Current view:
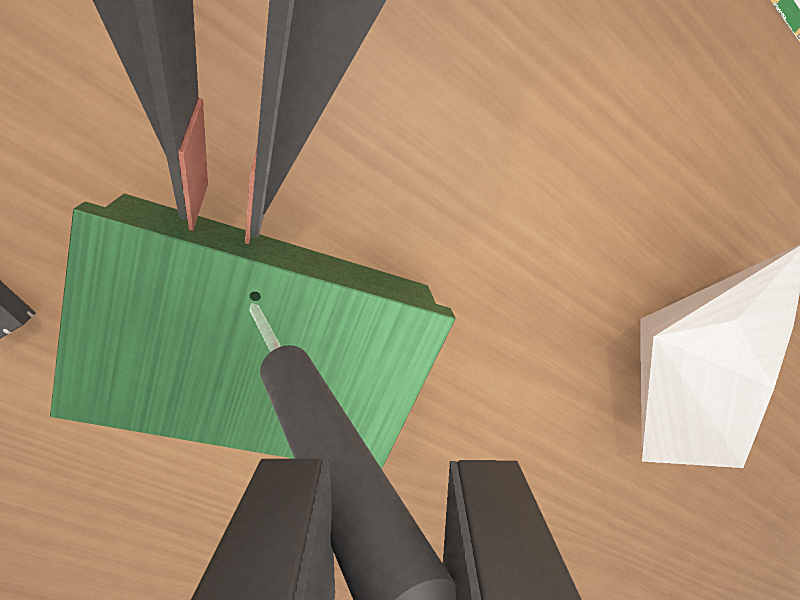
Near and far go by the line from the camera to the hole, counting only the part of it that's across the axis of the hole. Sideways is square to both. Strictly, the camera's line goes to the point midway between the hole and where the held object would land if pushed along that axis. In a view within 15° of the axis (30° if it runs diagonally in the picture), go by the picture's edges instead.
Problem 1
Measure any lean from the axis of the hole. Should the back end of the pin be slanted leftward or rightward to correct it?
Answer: It should be slanted leftward.

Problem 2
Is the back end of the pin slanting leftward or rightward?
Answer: It slants rightward.

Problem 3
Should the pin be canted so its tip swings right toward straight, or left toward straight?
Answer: Right

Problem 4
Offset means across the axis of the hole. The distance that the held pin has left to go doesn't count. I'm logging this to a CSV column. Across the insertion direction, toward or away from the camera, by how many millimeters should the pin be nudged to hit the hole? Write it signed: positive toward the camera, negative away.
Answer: -1

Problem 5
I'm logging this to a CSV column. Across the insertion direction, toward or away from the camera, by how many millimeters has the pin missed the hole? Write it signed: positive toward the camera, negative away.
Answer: 1

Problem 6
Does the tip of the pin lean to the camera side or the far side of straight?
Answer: It leans to the far side, by 12°.

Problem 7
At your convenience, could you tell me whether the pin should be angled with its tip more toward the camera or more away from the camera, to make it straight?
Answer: Toward

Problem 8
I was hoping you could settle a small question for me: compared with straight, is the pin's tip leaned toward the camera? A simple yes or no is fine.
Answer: No
